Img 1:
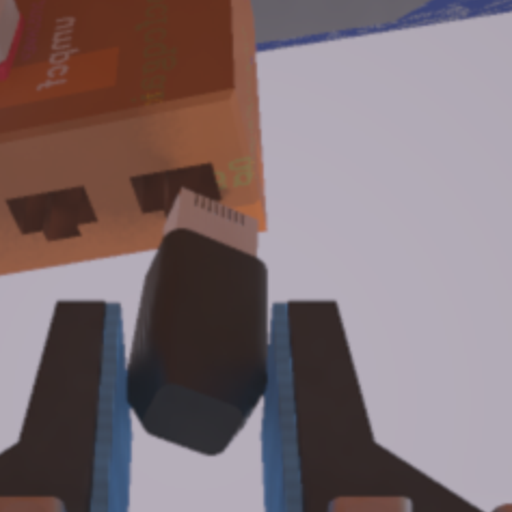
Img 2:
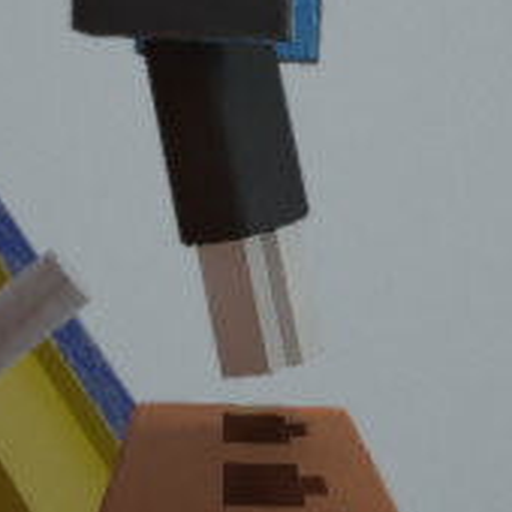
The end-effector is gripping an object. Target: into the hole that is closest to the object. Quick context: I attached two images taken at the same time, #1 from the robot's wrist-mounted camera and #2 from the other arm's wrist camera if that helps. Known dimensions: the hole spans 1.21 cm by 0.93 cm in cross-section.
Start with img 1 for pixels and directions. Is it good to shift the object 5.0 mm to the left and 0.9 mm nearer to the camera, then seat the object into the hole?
No. Tilt the object's back end 3 degrees to the right and 14 degrees further from the camera, pivoting on its leading end. Roll it 36 degrees anticlockwise, as seen from its back end. Then make that move, and push it straight in.
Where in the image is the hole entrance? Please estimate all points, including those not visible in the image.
(176, 188)
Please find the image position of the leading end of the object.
(210, 222)
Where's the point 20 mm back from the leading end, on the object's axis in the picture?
(203, 296)
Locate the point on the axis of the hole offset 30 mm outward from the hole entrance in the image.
(173, 344)
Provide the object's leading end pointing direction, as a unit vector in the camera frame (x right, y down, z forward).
[0.05, -0.61, 0.79]
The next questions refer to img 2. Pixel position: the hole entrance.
(255, 428)
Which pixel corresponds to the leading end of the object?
(274, 361)
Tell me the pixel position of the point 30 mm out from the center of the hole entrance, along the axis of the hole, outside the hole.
(269, 150)
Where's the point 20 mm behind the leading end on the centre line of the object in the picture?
(239, 188)
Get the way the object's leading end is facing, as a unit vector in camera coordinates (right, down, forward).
[0.21, 0.97, -0.11]
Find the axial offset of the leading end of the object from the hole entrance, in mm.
6.1
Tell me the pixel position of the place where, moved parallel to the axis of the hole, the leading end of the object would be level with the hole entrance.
(271, 417)
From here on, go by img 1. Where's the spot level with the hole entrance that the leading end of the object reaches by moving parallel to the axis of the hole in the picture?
(210, 193)
